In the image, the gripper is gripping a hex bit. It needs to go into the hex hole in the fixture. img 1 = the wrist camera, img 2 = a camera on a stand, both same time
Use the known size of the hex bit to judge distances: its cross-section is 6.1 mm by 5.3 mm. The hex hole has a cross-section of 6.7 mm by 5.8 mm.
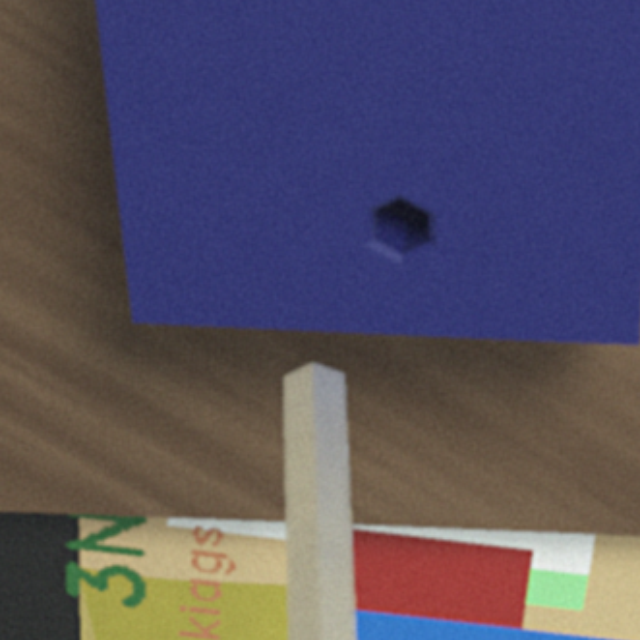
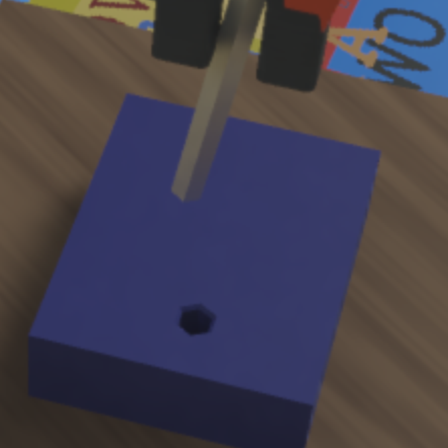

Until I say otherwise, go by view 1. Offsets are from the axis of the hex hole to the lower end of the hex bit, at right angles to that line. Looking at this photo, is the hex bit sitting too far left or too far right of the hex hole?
It's sitting too far left.
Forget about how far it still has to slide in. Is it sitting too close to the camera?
Yes
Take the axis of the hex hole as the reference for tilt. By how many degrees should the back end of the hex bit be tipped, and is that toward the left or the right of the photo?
11°, toward the left.
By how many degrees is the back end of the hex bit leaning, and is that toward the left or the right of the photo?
11°, toward the right.
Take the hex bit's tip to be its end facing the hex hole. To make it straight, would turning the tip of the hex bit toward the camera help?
No
